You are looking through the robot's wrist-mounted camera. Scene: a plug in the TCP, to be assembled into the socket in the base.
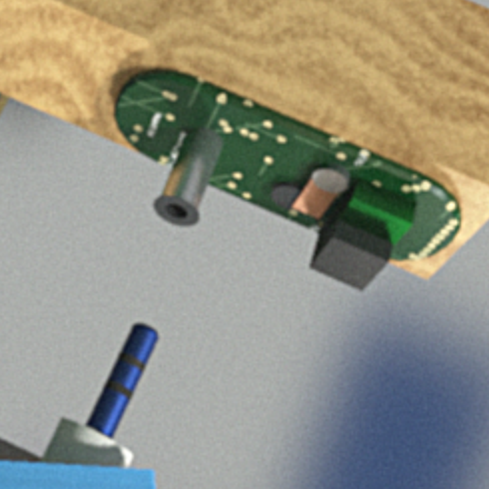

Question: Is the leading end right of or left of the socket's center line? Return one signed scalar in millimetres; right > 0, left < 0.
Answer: 2.0
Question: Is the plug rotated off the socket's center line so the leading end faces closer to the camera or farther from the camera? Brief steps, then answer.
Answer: If it were straight, the plug would be seen about 62° from end-on
It's seen about 78° from end-on
Its back end leans 78 - 62 = 16° farther from the camera, so its leading end points closer to the camera
=> Closer
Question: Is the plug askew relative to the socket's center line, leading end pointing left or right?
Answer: Right
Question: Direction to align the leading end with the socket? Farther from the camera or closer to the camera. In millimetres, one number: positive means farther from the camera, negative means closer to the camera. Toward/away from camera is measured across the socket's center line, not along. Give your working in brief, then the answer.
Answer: Leading end at x=147, y=327, socket at x=176, y=210
Gap along the axis ≈ 31.5 mm
Pushed straight in, it lands at x=219, y=135
Its miss has a component of 86.1 px closer to the camera
Scale that way ≈ 4.06 px/mm
Offset = 86.1 / 4.06 = 21.2 mm
=> 21.2
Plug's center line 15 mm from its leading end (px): x=92, y=444
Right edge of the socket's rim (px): x=187, y=215
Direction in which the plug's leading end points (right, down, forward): [0.45, -0.81, 0.37]
